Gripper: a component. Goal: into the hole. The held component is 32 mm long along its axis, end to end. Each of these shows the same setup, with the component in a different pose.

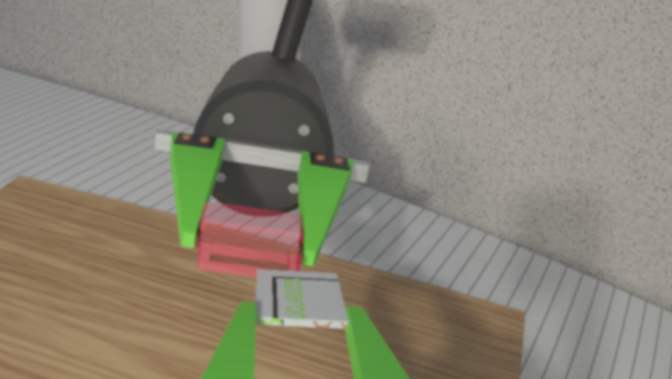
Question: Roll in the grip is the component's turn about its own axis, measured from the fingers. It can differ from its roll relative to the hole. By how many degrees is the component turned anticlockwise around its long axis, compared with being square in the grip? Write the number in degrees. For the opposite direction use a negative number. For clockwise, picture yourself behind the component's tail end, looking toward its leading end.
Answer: 0

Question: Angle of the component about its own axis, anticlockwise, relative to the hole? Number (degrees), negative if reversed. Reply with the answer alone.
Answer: 6

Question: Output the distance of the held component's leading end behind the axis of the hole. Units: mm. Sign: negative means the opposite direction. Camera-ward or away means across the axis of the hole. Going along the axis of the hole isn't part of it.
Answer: 2

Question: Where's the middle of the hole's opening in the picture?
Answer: [249, 262]

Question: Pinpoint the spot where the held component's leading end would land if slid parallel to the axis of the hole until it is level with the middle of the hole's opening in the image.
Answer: [296, 269]

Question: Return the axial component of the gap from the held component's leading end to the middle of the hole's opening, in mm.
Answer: 4 mm

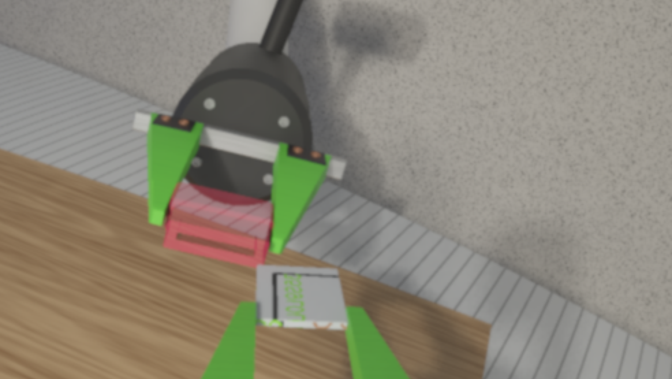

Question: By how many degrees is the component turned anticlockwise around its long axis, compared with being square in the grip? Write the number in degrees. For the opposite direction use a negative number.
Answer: 0

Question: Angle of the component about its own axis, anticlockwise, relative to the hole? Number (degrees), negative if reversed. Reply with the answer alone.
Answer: 11

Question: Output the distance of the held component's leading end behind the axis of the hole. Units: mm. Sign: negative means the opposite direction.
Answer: 6

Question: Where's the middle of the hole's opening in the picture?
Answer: [216, 244]

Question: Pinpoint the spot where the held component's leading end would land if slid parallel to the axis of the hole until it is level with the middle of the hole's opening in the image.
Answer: [296, 263]

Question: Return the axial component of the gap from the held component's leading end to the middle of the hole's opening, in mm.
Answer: 4 mm
